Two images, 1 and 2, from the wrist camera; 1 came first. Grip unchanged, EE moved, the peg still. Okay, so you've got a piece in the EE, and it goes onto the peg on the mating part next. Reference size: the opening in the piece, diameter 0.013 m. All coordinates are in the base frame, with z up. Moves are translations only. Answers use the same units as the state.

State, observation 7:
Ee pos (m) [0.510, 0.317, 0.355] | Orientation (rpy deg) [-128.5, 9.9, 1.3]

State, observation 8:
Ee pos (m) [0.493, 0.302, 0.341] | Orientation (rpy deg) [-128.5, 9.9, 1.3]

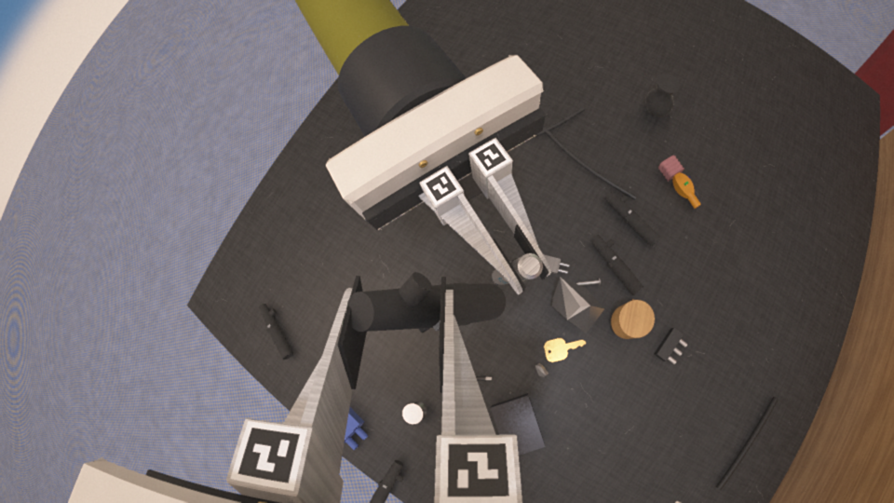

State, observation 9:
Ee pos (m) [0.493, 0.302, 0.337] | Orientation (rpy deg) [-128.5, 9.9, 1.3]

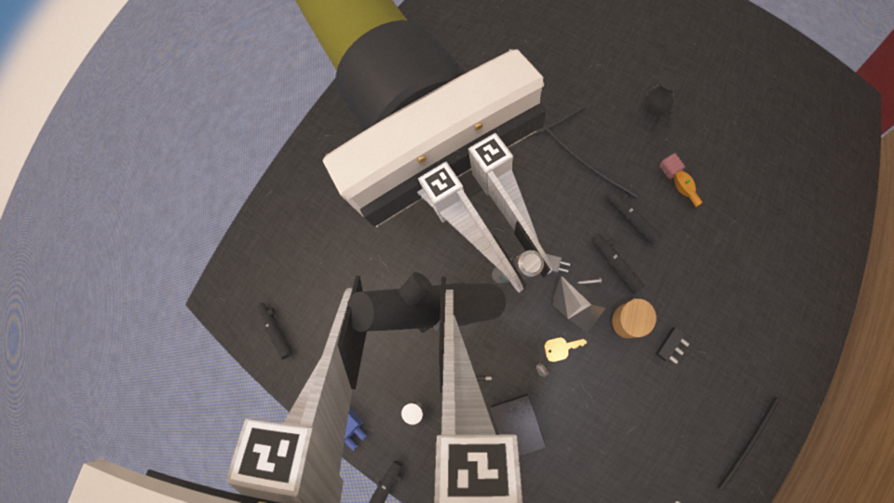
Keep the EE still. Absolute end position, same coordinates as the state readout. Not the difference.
[0.493, 0.302, 0.337]

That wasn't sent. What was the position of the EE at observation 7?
[0.510, 0.317, 0.355]
